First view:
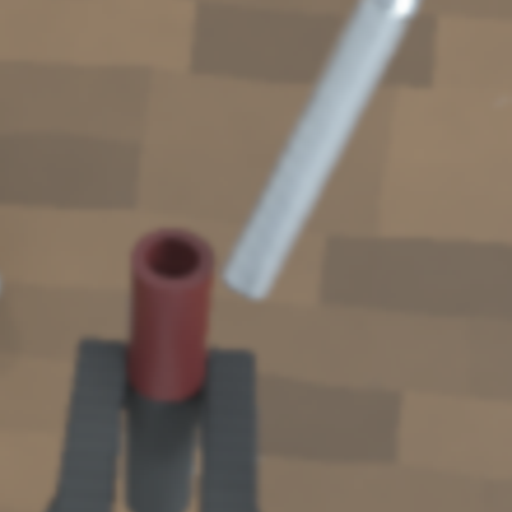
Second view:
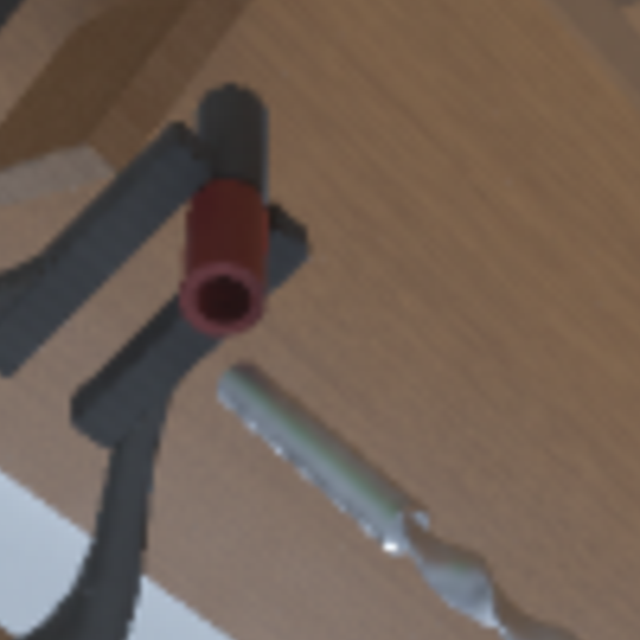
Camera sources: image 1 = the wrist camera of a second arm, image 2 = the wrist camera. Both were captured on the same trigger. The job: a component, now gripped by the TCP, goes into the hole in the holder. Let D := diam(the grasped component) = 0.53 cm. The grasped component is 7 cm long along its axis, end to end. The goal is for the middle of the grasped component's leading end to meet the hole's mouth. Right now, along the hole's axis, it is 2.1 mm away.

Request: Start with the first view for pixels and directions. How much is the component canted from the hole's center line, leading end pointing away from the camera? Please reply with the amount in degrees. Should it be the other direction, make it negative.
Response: -25
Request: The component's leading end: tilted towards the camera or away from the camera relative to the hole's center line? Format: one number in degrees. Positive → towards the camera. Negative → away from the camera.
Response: 25
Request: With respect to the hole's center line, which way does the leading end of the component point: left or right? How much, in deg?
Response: Left, 20°
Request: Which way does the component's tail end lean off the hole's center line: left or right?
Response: Right
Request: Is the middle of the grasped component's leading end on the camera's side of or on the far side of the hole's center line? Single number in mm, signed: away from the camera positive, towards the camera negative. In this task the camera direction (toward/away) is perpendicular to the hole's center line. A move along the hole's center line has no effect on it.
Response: -5.0
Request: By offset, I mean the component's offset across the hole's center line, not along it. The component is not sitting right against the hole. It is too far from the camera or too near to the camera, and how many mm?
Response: Too near to the camera, by 5.0 mm.
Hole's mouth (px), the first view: (172, 258)
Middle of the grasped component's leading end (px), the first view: (241, 287)
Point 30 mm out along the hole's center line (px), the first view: (188, 24)
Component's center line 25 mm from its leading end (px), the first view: (355, 64)
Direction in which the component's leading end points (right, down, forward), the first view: [-0.40, 0.87, 0.28]
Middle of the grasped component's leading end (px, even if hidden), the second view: (237, 381)
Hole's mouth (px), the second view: (223, 300)
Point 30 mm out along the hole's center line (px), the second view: (214, 477)
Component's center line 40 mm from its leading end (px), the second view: (467, 581)
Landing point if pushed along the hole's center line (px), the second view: (237, 370)
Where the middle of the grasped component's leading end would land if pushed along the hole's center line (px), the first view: (239, 301)
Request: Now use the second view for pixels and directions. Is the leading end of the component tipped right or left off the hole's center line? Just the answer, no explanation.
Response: Left
